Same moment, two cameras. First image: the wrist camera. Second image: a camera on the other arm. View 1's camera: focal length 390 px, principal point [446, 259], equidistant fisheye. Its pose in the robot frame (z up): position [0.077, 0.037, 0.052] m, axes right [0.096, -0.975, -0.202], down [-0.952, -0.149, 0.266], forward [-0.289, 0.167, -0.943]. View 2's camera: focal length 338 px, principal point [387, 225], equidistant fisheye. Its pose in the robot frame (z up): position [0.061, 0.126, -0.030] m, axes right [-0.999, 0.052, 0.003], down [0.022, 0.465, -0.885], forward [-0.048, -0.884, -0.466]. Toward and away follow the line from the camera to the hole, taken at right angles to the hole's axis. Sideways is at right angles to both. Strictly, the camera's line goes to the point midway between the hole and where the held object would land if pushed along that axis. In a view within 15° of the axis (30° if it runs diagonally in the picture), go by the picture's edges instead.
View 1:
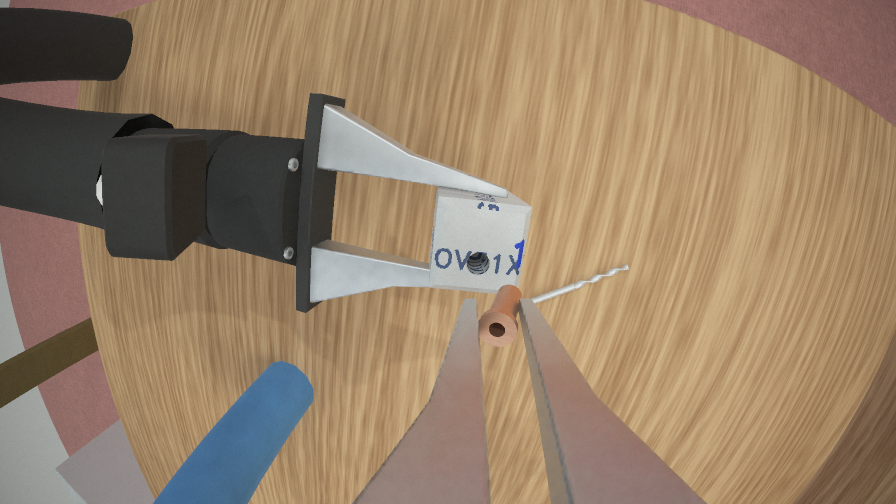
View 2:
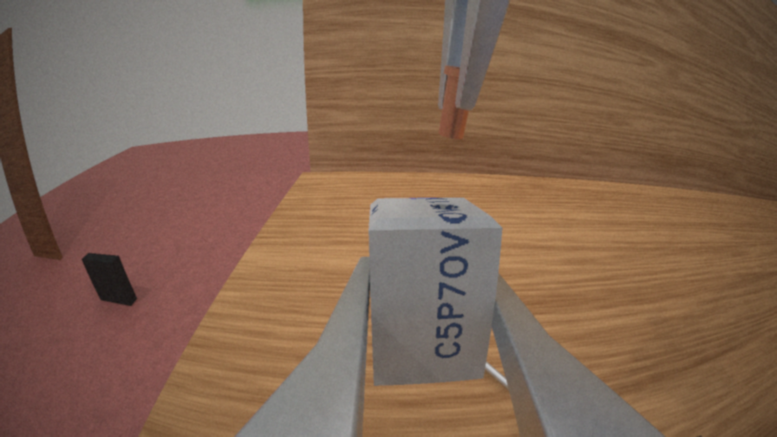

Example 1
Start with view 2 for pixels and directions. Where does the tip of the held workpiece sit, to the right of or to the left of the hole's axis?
right

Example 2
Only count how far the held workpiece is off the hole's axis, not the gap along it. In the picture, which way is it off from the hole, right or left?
right

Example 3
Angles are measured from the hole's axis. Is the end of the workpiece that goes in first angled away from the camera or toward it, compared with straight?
away

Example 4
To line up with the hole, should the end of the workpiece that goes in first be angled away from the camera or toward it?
toward

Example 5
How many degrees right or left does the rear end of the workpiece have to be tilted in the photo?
10° left.

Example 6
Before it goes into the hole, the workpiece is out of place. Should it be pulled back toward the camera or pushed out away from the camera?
Pulled back

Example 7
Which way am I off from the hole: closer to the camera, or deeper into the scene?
Deeper into the scene.

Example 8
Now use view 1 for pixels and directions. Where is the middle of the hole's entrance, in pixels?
[478, 264]

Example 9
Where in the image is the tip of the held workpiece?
[509, 296]

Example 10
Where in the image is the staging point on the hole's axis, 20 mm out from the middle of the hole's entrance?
[486, 286]

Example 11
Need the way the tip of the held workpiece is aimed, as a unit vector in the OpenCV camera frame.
[0.30, -0.35, 0.89]

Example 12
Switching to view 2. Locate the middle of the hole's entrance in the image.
[445, 205]

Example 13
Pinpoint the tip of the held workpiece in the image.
[450, 134]

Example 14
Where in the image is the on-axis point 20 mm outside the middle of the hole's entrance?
[446, 128]

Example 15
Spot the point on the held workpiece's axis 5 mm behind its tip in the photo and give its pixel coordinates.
[454, 117]

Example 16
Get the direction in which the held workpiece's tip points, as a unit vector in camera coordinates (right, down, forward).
[-0.11, 0.84, 0.54]

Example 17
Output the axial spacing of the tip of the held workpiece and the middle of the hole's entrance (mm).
18.5

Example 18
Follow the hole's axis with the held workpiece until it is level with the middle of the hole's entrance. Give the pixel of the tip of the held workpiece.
[449, 200]

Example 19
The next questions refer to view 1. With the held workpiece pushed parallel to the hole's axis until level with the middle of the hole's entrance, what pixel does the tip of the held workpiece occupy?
[499, 274]
